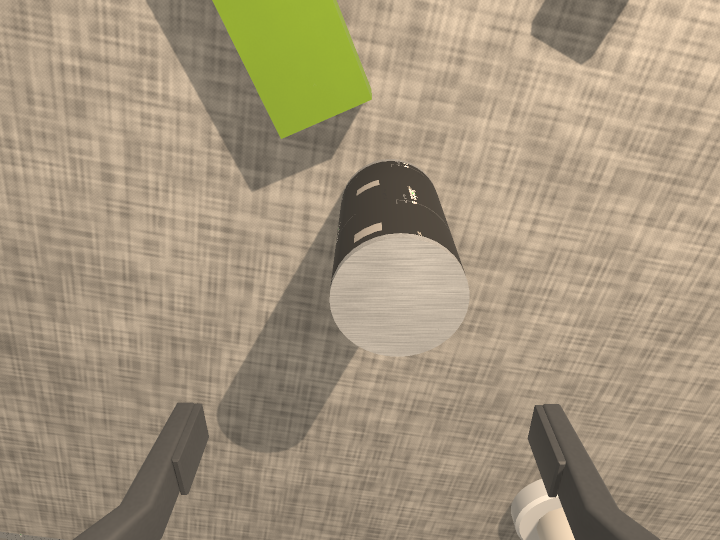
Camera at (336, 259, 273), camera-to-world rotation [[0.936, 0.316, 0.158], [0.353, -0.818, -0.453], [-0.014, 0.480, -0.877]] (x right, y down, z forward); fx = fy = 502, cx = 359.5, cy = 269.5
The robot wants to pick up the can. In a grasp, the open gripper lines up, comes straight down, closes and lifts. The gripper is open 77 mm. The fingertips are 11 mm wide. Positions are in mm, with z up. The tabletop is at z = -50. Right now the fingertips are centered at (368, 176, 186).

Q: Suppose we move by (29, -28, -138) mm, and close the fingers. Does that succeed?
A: Yes

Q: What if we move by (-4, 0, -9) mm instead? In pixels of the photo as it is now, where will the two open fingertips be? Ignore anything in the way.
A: (202, 388) and (507, 390)

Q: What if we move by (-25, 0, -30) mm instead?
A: (150, 318) and (423, 319)

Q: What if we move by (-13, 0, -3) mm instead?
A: (157, 397) and (480, 398)

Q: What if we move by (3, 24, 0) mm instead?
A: (241, 349) and (596, 350)

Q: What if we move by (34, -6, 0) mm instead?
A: (332, 470) and (637, 472)

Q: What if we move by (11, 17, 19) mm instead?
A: (252, 447) and (654, 450)

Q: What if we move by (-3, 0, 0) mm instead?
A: (193, 416) and (518, 417)
